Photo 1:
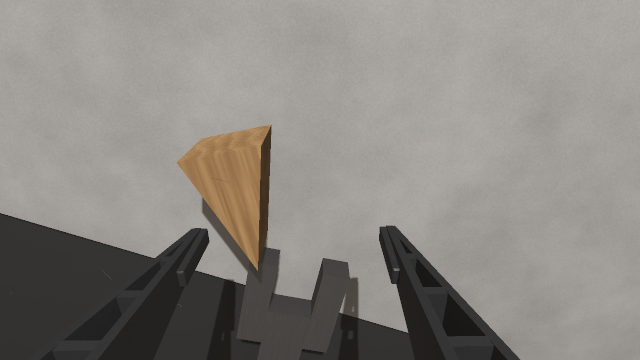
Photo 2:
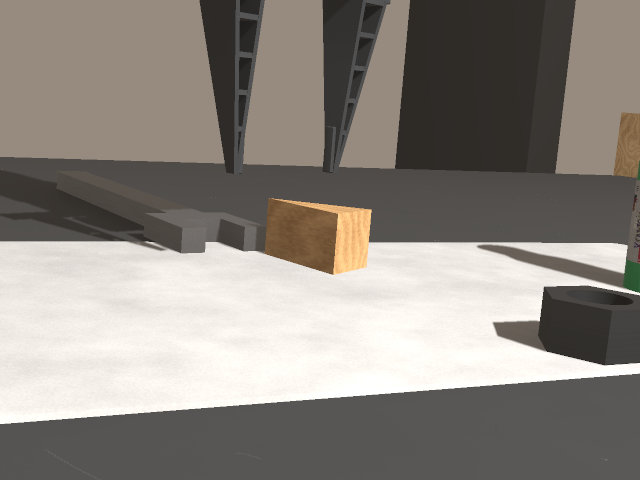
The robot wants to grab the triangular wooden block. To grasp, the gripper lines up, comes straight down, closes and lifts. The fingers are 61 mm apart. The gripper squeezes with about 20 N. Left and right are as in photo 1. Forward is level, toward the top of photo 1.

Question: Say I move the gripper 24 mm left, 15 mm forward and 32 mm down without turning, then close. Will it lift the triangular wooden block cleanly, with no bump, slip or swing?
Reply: Yes.

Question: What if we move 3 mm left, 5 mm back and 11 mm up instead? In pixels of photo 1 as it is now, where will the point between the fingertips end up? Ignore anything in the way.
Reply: [283, 265]

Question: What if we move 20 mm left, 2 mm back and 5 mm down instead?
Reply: [242, 230]

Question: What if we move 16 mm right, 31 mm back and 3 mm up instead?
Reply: [336, 307]

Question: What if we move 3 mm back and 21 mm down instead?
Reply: [297, 213]

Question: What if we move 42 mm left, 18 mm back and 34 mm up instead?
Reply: [141, 352]

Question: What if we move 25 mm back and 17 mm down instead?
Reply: [298, 262]

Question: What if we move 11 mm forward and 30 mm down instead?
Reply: [297, 173]
